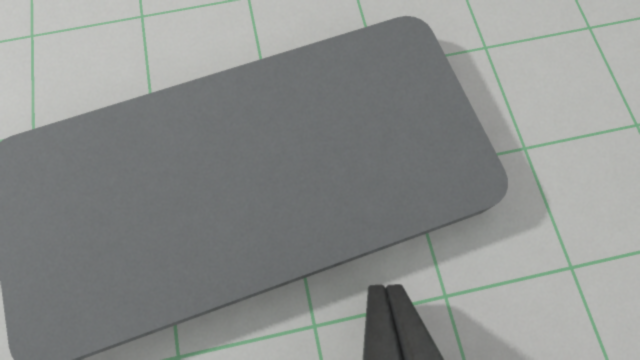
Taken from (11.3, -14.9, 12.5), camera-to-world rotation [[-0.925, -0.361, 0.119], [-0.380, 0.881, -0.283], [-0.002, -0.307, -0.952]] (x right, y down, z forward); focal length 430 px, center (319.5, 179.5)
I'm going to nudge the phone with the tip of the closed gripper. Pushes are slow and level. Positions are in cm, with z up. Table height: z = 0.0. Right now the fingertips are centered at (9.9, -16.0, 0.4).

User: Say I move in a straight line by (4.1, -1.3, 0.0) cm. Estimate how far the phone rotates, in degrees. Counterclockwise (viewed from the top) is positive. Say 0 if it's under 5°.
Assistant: 0
